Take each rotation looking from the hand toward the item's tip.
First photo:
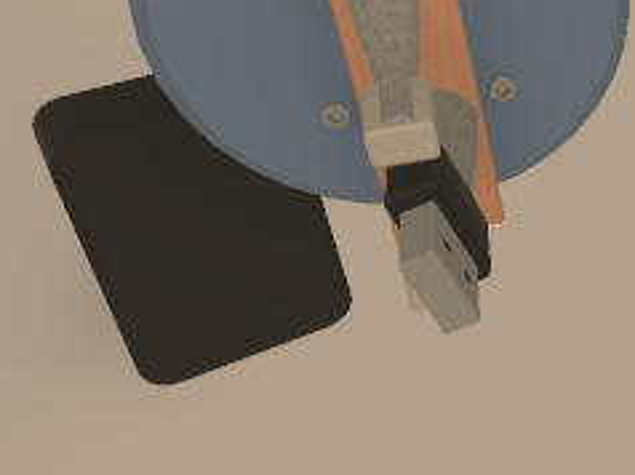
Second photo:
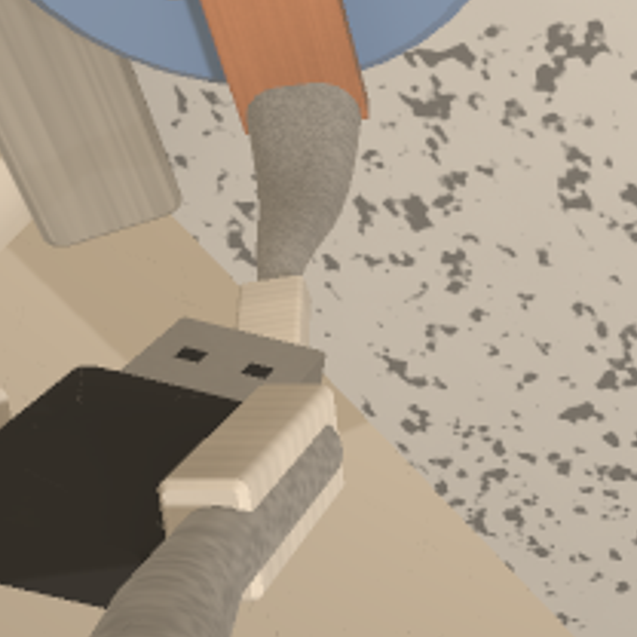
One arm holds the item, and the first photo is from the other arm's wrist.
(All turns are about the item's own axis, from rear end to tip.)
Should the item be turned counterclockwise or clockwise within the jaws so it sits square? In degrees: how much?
15° counterclockwise
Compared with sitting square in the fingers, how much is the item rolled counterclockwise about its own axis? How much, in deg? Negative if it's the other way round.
-15
